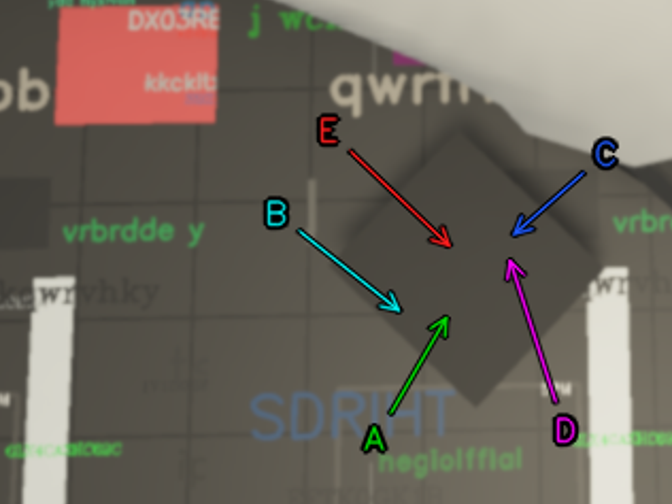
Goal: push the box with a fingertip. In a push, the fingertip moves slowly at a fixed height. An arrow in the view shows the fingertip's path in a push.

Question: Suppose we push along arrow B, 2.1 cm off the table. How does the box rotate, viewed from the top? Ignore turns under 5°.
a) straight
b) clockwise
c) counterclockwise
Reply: c
